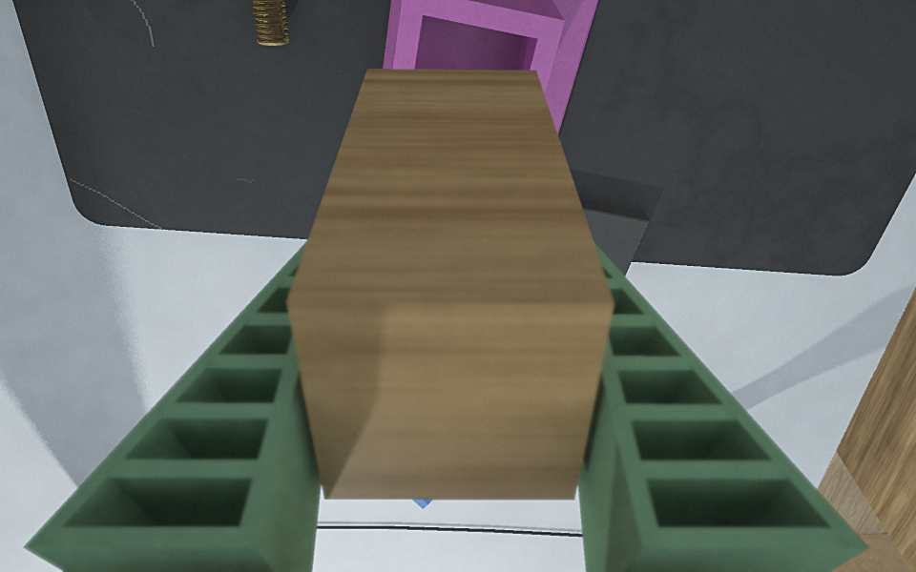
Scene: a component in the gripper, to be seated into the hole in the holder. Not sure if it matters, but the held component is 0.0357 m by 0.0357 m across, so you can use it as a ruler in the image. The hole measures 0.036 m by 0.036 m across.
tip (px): [451, 148]
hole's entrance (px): [468, 85]
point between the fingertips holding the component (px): [451, 258]
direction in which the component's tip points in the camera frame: [-0.01, -0.59, 0.80]
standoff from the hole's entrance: 67 mm
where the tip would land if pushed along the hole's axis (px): [453, 64]
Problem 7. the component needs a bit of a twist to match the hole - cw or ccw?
cw
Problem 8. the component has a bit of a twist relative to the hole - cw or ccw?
ccw
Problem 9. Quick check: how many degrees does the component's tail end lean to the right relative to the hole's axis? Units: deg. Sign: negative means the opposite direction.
+0.2
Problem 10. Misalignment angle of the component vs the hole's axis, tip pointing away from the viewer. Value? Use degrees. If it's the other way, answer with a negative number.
-1.5
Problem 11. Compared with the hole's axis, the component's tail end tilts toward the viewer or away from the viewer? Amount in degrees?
away, 1.5 degrees
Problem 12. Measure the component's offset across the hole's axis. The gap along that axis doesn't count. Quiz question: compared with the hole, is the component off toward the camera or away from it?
Toward it
